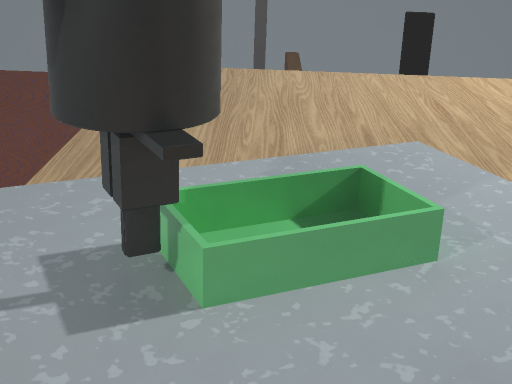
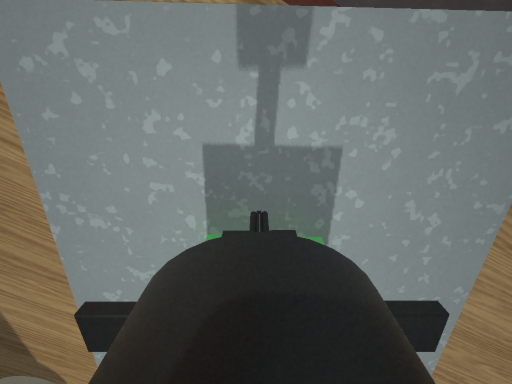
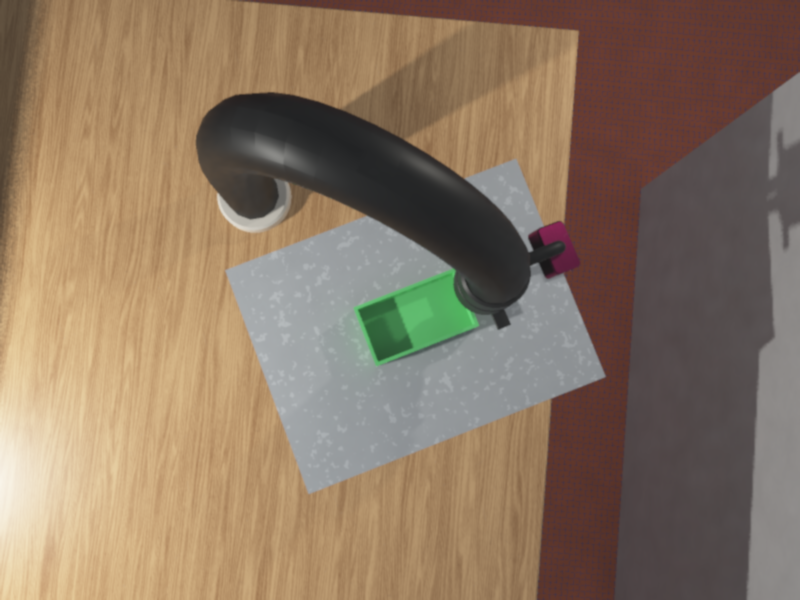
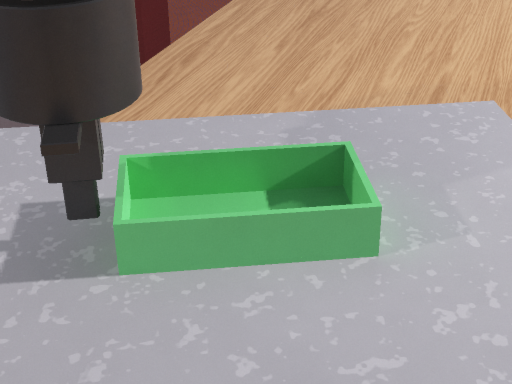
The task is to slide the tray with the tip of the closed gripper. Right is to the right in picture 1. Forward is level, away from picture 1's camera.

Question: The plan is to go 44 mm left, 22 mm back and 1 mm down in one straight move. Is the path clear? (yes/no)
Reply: yes
